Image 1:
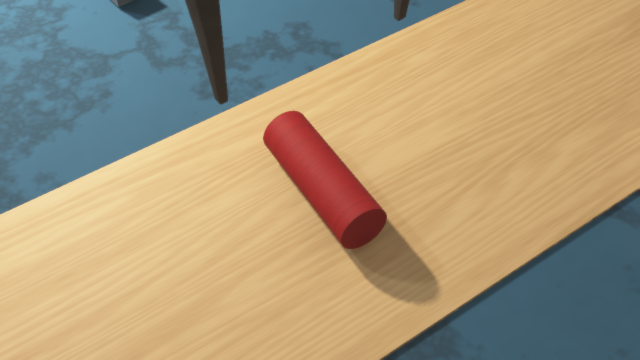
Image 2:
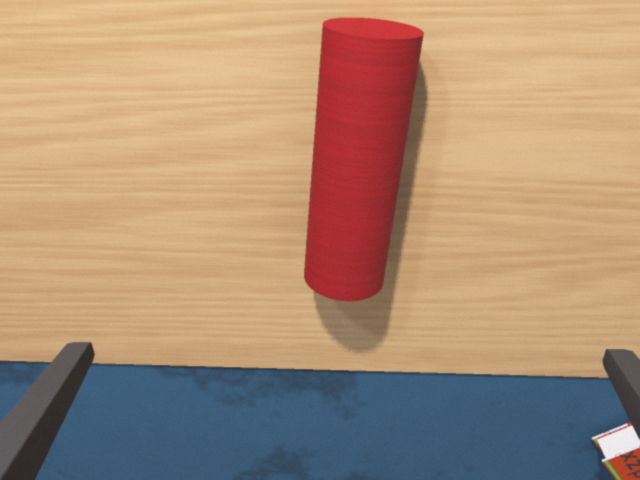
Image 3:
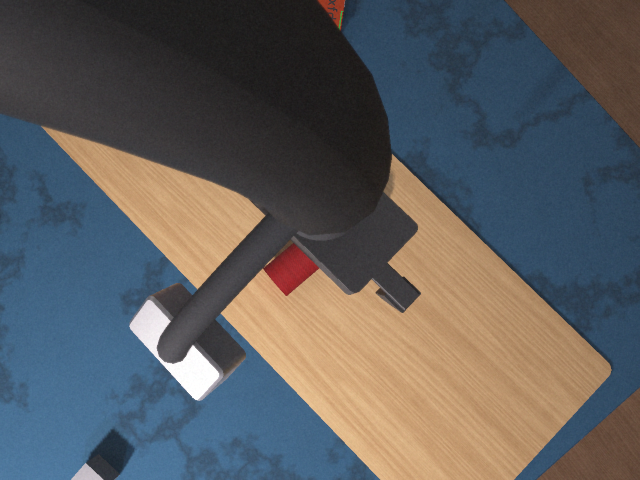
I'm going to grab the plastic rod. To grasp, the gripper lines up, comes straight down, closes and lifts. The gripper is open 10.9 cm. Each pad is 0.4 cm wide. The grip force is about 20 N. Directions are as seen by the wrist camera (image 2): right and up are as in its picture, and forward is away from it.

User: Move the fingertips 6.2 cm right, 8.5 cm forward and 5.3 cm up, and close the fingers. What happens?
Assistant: A finger hits the plastic rod on the way in.
